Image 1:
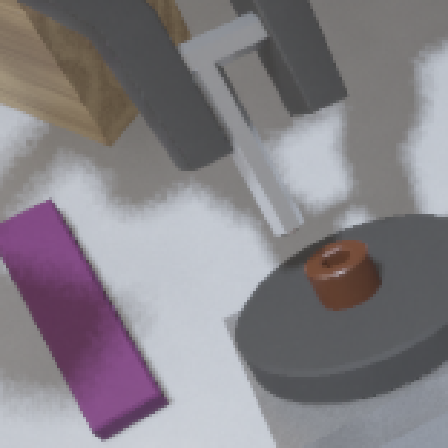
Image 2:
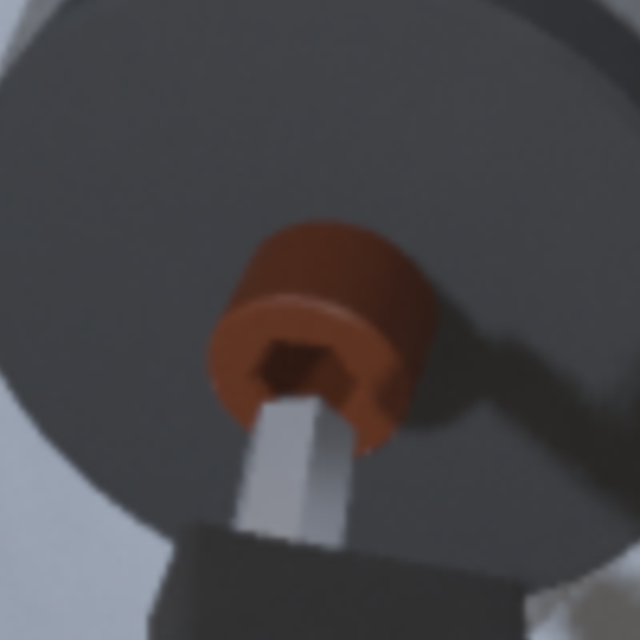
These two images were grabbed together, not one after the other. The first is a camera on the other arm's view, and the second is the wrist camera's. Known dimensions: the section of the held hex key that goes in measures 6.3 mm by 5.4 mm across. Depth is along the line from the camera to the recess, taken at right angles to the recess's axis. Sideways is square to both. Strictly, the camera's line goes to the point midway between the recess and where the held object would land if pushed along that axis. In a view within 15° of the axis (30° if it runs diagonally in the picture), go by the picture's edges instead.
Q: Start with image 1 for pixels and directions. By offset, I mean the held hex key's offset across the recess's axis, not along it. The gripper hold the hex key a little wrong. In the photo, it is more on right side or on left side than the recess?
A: Left side

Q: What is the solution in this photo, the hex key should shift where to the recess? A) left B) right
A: B

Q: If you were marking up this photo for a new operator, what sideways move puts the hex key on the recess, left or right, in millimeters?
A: Right, 5.5 mm

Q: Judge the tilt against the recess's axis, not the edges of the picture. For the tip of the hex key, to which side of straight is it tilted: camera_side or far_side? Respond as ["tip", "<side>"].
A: ["tip", "camera_side"]

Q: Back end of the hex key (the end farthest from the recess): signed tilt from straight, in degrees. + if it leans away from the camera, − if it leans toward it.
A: 9°

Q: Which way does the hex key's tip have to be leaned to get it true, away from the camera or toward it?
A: Away

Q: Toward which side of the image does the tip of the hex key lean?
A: Right

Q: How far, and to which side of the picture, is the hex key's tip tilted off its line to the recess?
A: 2° to the right

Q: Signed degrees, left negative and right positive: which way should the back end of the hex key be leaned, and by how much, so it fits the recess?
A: +2°
